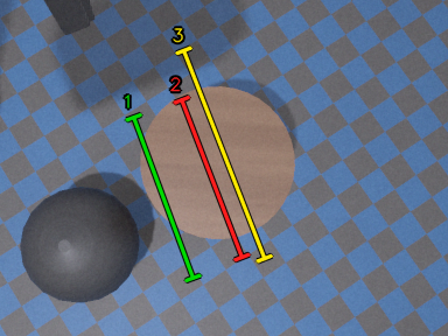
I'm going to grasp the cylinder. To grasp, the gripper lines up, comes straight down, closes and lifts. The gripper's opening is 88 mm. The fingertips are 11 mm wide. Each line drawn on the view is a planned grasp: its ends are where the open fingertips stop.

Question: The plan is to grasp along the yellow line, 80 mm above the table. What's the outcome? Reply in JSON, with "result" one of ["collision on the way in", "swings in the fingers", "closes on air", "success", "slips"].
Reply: {"result": "closes on air"}
